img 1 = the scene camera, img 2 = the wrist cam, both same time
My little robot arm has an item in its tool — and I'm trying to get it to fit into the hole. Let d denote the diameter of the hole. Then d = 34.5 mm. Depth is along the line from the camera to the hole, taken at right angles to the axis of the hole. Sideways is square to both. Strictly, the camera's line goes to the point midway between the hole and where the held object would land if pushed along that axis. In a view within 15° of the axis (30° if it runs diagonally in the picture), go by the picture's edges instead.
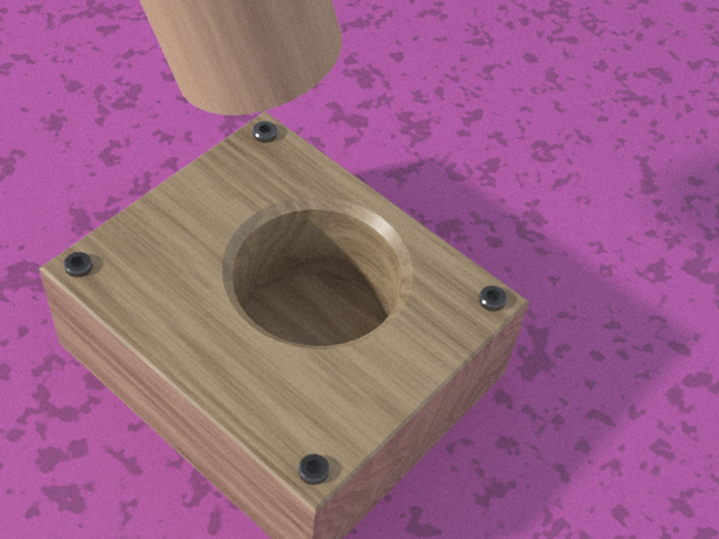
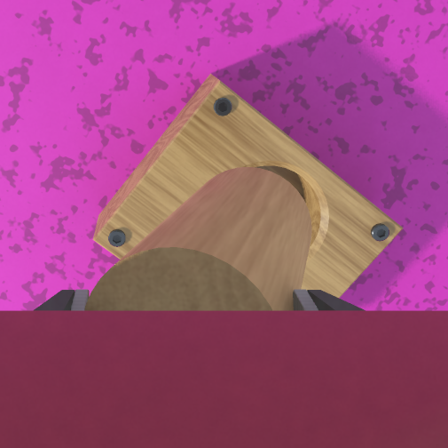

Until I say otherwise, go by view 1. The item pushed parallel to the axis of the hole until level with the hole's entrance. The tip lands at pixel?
[259, 217]
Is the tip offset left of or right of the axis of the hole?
left
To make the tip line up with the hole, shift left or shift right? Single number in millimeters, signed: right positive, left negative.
+12.3
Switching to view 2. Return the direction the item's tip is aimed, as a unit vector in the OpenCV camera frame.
[0.30, -0.20, 0.93]
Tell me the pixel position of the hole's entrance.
[267, 220]
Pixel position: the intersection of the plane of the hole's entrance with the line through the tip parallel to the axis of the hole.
[225, 184]
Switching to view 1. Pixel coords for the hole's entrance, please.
[318, 268]
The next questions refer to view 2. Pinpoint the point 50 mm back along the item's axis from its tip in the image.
[206, 300]
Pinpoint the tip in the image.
[248, 227]
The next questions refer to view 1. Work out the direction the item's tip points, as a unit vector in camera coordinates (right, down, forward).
[0.22, 0.64, 0.74]
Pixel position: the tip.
[259, 56]
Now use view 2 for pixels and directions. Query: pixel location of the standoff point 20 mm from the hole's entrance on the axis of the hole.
[280, 241]
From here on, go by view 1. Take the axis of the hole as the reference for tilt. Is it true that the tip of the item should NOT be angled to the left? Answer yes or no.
no
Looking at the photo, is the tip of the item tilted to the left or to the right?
To the right.
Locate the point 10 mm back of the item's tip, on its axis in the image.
[241, 10]
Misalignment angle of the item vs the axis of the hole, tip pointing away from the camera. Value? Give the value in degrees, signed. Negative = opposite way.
-4
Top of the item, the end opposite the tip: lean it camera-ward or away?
Camera-ward
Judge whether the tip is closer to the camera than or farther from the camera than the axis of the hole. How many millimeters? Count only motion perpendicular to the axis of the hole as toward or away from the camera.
farther, 12.8 mm
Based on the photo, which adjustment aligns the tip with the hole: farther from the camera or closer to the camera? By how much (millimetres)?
closer, 12.8 mm
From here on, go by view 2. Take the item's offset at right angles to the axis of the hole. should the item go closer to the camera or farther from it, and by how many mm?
farther from the camera, 16.9 mm
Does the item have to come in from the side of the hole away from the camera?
No
